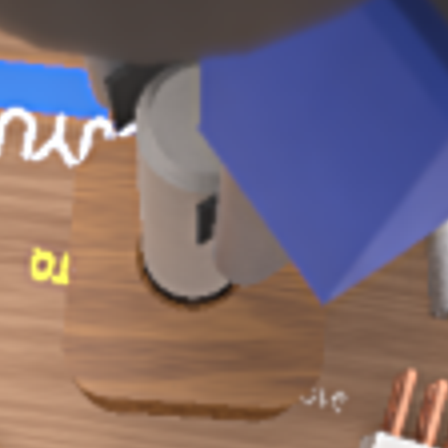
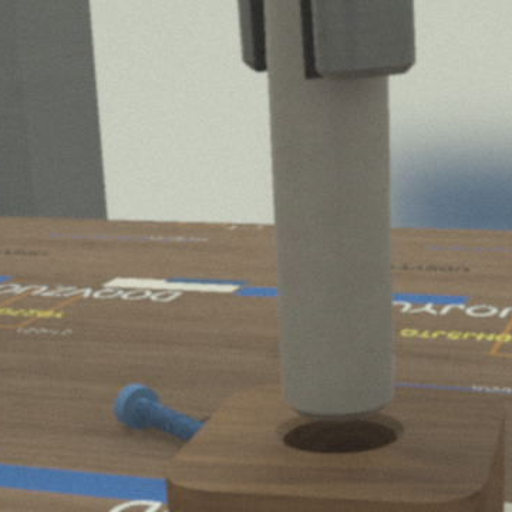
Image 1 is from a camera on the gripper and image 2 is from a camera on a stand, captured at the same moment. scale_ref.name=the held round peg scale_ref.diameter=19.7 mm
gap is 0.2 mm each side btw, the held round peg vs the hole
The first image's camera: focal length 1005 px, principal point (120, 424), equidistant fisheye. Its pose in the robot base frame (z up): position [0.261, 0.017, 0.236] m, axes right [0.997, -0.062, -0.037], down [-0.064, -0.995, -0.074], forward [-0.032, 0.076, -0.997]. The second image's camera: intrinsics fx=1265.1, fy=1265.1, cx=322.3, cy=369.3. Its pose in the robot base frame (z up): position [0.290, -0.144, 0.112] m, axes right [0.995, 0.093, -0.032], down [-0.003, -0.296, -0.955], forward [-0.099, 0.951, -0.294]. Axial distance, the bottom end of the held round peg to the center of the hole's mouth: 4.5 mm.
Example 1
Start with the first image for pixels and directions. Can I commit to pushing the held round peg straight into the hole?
Yes. It's lined up and straight, so slide it straight in.
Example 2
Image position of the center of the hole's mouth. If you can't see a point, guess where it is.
(192, 256)
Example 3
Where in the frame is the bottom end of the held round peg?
(192, 251)
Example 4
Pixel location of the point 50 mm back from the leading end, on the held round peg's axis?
(203, 171)
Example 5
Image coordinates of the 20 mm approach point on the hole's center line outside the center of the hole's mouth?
(195, 230)
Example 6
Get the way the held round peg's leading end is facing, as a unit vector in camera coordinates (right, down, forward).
[0.04, 0.07, 1.00]
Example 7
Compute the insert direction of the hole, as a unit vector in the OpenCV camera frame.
[0.04, 0.07, 1.00]
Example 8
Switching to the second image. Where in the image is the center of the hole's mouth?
(339, 430)
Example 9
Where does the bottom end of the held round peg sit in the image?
(338, 406)
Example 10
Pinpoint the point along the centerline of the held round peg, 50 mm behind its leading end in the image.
(329, 117)
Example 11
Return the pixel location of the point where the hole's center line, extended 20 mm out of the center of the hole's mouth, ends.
(336, 321)
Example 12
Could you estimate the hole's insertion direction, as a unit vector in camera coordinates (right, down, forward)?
[0.03, 0.96, 0.29]
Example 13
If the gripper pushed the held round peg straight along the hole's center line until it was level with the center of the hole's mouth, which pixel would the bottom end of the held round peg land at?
(339, 430)
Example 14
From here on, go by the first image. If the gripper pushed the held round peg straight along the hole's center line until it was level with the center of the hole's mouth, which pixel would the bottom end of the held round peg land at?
(191, 256)
